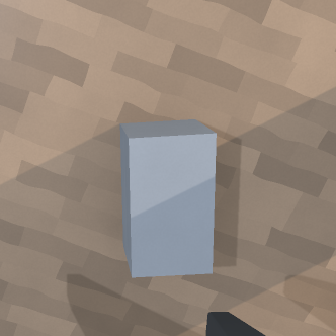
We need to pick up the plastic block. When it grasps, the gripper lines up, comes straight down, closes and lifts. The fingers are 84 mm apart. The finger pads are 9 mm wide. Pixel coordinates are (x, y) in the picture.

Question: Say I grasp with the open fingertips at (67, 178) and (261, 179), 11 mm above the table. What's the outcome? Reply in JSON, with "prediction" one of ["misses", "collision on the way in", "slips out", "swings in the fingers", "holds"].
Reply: {"prediction": "holds"}
